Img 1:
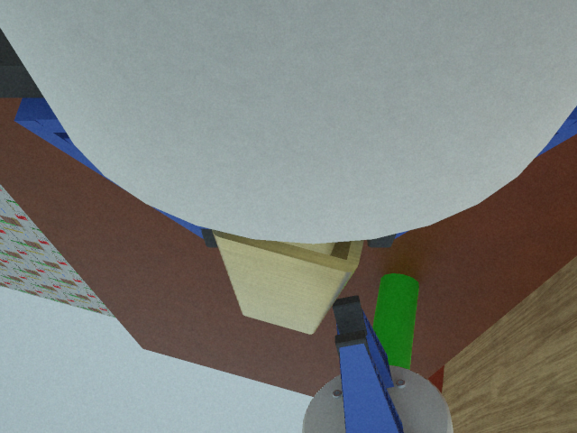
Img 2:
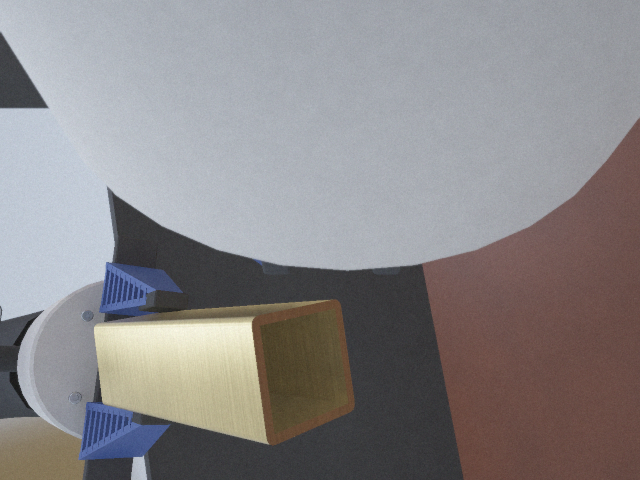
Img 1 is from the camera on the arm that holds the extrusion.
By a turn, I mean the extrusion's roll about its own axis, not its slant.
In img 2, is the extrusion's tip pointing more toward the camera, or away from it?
Toward
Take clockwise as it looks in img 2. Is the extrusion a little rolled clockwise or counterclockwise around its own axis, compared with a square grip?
Counterclockwise
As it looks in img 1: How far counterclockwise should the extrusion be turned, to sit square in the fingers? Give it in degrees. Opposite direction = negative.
+15.4
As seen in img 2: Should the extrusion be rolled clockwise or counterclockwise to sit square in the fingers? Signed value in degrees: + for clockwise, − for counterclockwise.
+15.4
